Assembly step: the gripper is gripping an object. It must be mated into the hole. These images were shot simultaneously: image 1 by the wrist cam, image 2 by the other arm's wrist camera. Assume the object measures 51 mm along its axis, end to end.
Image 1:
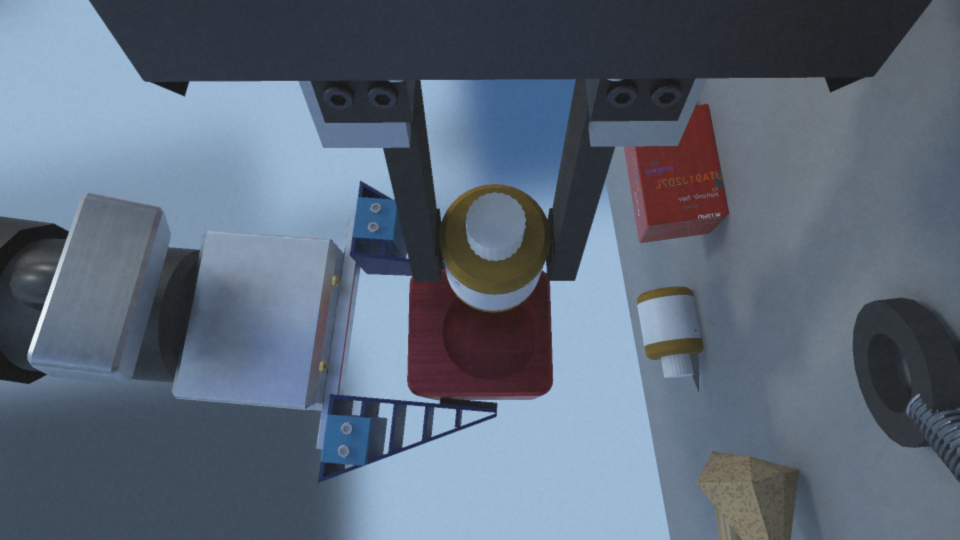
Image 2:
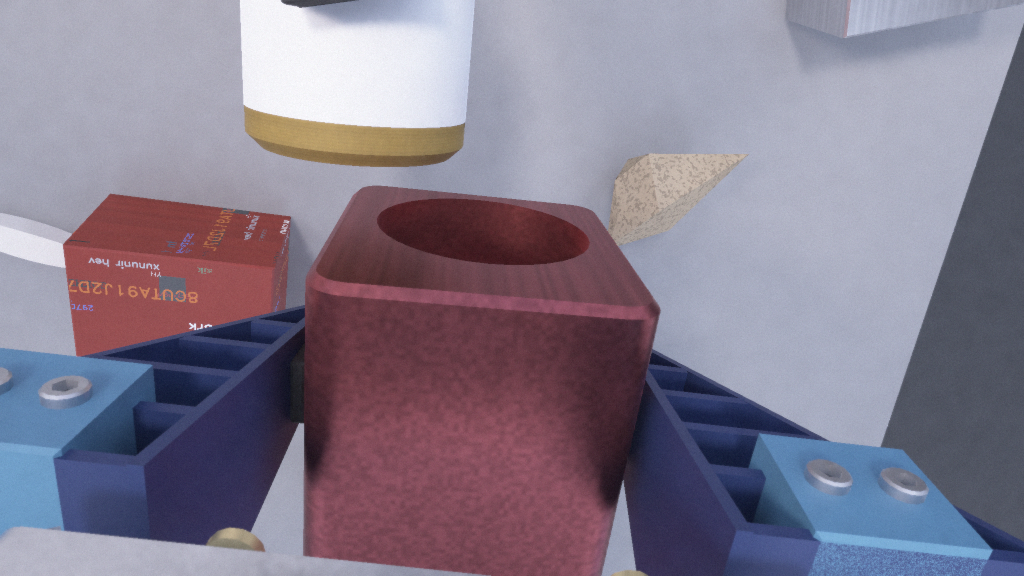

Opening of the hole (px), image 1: [490, 331]
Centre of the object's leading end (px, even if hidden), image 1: [493, 267]
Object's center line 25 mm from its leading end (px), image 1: [494, 247]
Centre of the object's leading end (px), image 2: [357, 148]
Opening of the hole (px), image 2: [484, 227]
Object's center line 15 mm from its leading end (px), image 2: [360, 49]
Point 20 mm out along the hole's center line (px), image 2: [498, 105]
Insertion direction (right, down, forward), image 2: [-0.12, 0.92, 0.37]
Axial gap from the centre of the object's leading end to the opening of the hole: 10.7 mm
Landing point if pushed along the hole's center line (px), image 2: [355, 212]
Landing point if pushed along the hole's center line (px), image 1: [493, 274]
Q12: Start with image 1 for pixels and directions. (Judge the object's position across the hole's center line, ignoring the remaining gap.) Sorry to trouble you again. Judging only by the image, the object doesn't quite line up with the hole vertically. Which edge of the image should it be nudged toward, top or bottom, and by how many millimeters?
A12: Bottom, 21.6 mm
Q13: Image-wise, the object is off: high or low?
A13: High
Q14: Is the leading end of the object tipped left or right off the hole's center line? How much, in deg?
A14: Left, 2°
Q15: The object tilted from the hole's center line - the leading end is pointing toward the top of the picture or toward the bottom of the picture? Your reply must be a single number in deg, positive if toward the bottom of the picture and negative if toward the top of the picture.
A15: 1
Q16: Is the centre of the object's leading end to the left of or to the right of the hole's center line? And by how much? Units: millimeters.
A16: Right, 1.2 mm
